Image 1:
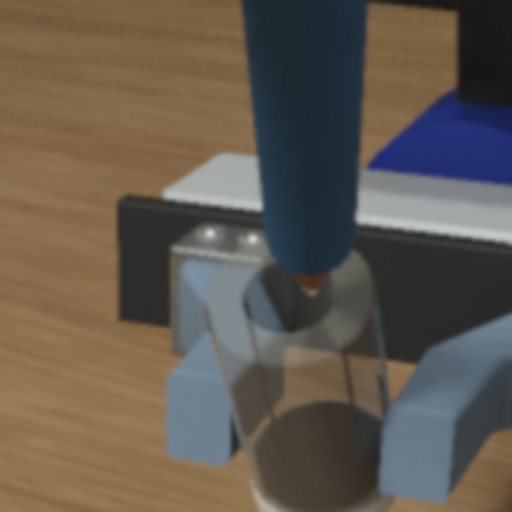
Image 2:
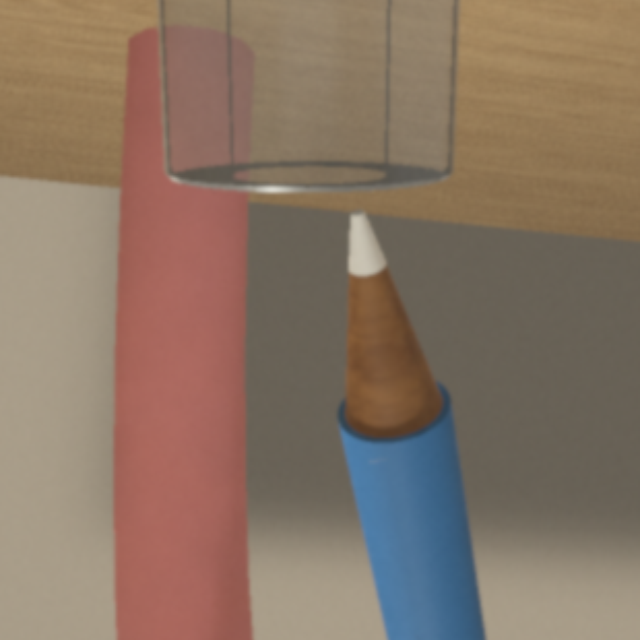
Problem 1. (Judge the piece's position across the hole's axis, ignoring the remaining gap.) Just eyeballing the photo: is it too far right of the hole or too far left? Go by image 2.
It's too far right.

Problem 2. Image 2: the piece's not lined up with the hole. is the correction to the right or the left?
to the left

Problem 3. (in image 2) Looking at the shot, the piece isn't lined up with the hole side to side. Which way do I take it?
Left

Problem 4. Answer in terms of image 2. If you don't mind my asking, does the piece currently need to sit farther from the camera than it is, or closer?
closer

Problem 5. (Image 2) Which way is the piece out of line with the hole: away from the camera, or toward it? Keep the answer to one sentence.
It is out of line away from the camera.

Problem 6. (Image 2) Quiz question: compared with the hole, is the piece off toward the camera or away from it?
Away from it

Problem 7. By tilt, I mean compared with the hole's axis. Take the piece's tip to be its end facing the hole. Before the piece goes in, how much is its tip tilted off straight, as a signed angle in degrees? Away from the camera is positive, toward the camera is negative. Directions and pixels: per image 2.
-18°

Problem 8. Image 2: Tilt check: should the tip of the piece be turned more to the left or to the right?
right

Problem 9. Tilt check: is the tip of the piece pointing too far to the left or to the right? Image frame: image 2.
left
